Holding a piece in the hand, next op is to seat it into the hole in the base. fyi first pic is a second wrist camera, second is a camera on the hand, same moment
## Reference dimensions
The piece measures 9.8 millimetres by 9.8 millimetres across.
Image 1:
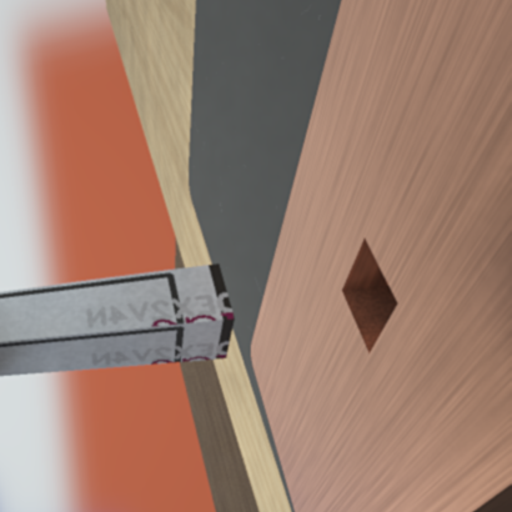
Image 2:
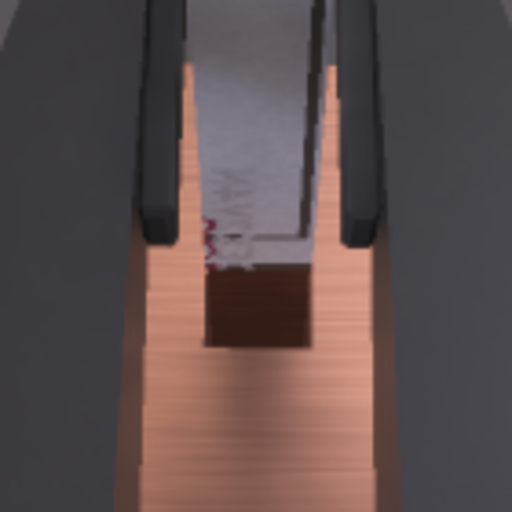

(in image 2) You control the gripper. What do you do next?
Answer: It's lined up and straight, so guide it straight in.
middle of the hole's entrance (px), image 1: (367, 296)
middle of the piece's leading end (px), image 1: (222, 311)
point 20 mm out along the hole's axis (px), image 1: (201, 313)
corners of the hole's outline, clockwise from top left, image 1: (364, 237), (397, 303), (369, 353), (341, 290)
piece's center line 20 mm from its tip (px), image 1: (78, 326)
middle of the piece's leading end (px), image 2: (258, 223)
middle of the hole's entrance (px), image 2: (258, 299)
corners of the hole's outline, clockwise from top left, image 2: (206, 252), (311, 252), (312, 348), (203, 348)
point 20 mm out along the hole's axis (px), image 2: (259, 209)
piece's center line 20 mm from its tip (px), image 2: (259, 109)
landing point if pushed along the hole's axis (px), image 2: (258, 299)
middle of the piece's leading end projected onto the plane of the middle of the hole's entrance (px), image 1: (367, 296)
